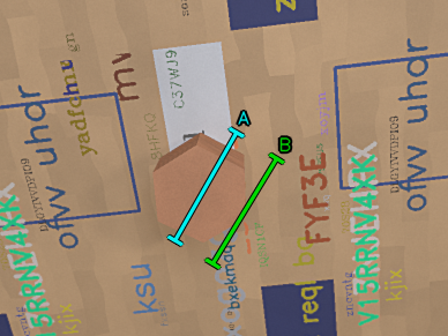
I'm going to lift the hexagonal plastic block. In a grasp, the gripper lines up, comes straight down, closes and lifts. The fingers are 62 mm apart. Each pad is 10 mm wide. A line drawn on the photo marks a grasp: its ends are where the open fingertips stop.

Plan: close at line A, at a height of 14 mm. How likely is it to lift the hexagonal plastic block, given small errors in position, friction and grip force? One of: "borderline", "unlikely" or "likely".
likely
